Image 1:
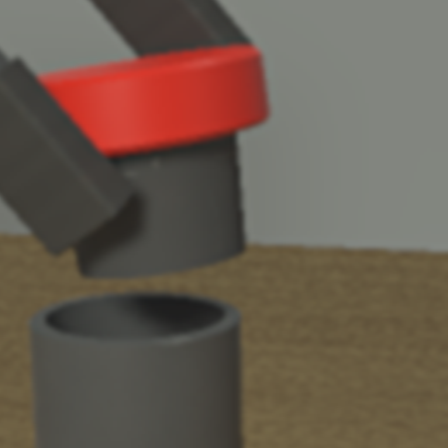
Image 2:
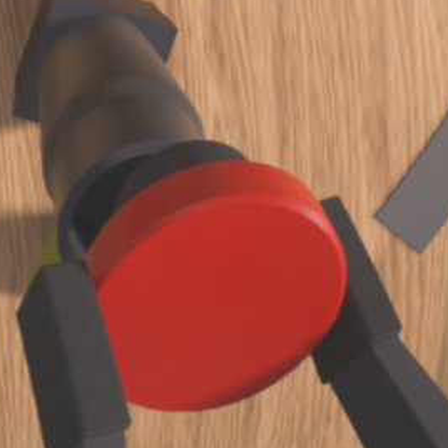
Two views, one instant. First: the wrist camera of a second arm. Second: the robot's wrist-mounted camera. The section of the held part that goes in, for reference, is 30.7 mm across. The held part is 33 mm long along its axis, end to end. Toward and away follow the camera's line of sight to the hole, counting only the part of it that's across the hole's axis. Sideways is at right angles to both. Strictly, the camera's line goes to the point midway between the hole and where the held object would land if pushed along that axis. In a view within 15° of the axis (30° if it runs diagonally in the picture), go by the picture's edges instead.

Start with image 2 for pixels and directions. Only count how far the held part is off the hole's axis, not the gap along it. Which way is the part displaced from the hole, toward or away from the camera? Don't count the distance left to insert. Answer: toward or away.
toward
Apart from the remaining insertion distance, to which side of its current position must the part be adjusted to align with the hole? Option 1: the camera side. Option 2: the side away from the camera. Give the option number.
2
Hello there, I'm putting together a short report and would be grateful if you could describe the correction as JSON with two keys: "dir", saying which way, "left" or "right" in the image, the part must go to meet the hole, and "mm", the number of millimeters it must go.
{"dir": "left", "mm": 9}
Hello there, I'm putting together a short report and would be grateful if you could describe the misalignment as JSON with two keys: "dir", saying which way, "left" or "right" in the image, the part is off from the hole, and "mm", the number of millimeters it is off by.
{"dir": "right", "mm": 9}
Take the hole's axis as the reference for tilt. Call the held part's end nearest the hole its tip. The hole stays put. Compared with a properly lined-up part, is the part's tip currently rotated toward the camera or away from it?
The tip is rotated 7.3° toward the camera.
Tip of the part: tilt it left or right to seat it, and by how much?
Left by 3.4°
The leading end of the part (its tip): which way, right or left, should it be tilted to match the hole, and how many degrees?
Left, 3.4°
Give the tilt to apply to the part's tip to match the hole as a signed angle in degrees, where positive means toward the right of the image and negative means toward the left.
-3.4°
